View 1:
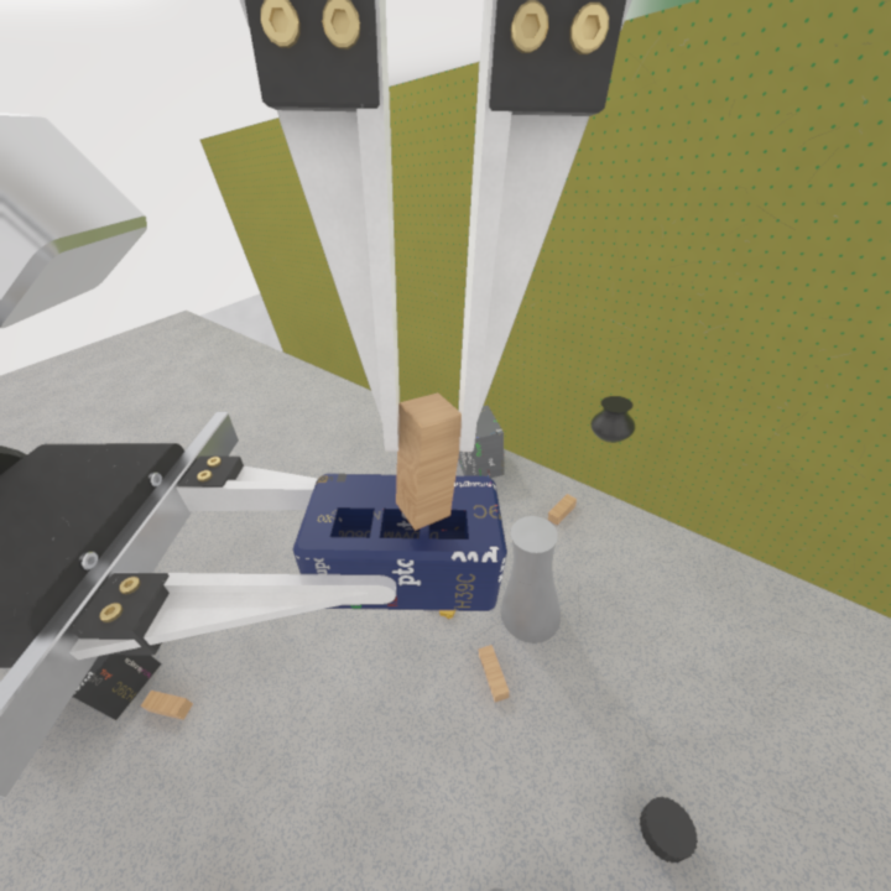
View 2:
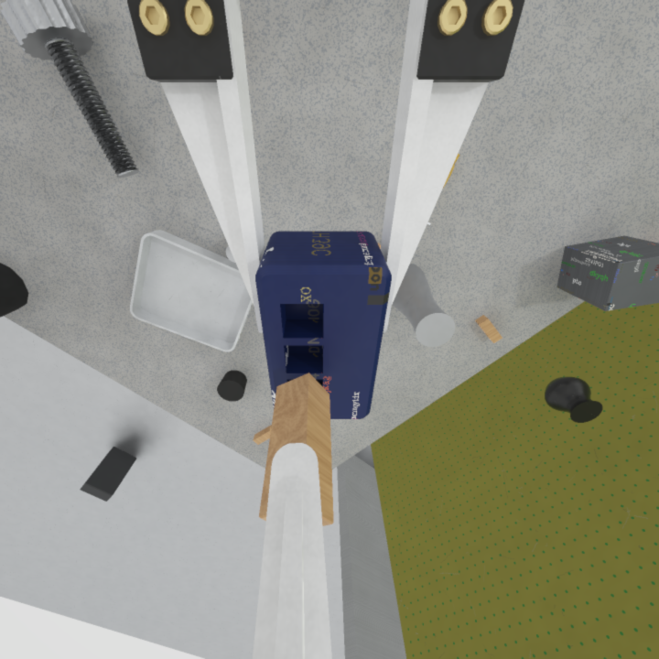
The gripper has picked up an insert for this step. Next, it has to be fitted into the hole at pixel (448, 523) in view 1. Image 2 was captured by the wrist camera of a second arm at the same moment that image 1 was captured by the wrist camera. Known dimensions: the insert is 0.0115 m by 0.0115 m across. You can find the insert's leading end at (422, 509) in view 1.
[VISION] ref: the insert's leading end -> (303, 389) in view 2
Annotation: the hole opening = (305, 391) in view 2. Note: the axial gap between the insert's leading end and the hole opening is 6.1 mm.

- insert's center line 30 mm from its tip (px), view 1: (429, 425)
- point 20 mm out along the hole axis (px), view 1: (451, 474)
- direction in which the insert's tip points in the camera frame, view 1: [-0.07, 0.79, 0.61]
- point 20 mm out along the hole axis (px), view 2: (302, 446)
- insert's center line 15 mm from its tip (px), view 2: (301, 434)
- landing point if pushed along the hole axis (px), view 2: (304, 375)
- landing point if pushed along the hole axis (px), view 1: (422, 523)
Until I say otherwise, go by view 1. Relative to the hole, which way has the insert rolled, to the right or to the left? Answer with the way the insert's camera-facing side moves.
right
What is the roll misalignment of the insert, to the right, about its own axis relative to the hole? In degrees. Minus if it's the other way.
32
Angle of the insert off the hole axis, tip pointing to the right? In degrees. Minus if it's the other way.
-3
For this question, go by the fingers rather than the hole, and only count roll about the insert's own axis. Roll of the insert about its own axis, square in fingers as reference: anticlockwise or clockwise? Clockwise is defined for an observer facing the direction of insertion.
anticlockwise
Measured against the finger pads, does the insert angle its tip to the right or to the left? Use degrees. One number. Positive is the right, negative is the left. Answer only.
-3
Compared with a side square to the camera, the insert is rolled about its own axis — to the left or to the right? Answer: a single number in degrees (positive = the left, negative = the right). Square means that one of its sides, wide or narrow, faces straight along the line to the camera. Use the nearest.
-34
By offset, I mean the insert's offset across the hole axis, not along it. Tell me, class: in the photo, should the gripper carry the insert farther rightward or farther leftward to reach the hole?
It should carry it farther rightward.
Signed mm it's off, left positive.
7.7 mm
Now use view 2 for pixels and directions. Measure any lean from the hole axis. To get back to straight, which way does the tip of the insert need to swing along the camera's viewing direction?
Away from the camera
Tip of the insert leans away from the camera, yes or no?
No
